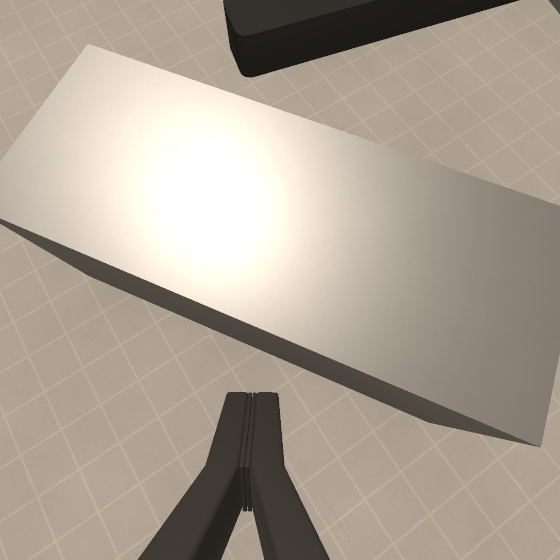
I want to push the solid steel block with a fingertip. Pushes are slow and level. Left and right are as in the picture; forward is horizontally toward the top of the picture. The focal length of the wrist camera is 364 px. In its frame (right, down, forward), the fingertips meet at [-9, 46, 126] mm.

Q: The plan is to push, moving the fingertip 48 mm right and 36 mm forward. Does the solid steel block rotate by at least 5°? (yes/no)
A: yes
